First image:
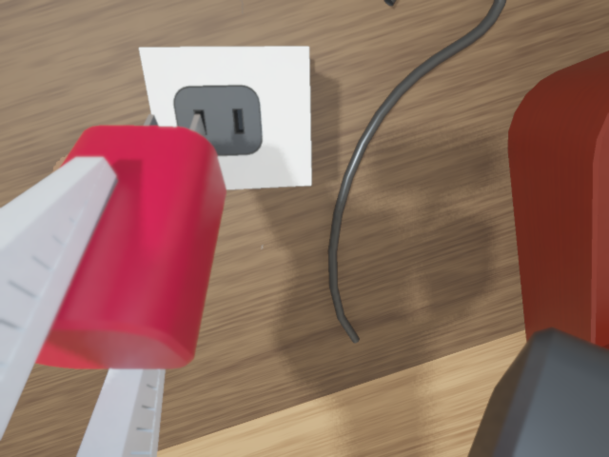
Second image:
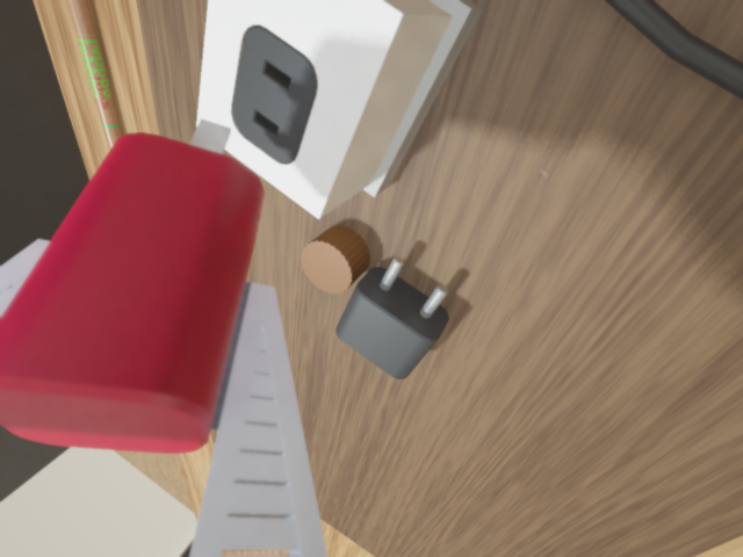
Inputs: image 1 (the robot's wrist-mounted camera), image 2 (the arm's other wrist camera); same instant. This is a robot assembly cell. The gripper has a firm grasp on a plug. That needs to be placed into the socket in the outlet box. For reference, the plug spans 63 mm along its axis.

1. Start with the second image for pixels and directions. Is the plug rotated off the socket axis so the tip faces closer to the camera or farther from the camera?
farther
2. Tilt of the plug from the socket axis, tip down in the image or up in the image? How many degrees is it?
27° up
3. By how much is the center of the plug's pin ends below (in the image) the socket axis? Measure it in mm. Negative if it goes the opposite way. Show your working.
Tip at (215, 147), socket at (270, 100)
Gap along the axis ≈ 16.0 mm
Pushed straight in, it lands at (261, 133)
Its miss has a component of 29.0 px down in the image
Scale that way ≈ 4.32 px/mm
Offset = 29.0 / 4.32 = 6.7 mm
Answer: 6.7
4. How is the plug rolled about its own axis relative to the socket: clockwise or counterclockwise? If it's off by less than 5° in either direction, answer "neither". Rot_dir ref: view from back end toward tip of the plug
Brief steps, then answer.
Across its tip, its midline runs from (200, 143) to (229, 152)
Matched to the socket, that would run from (200, 143) to (229, 152)
So it's rolled about 0°
Answer: neither
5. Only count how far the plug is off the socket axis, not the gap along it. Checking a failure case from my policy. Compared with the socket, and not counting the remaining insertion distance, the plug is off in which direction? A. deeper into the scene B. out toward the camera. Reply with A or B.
A
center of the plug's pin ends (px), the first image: (178, 123)
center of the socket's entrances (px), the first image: (219, 122)
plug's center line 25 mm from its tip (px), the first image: (153, 186)
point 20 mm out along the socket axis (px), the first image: (210, 125)
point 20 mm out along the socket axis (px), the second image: (208, 114)
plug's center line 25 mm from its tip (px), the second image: (184, 225)
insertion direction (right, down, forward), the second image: [0.46, -0.49, 0.74]
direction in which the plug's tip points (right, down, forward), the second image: [0.00, -0.81, 0.58]
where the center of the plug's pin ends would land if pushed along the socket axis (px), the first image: (190, 120)
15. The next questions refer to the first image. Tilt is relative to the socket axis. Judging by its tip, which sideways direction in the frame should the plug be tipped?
Left
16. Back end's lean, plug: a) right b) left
b
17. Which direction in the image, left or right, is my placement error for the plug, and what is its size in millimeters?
Left, 9.6 mm
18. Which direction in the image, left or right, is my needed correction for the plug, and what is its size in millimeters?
Right, 9.6 mm
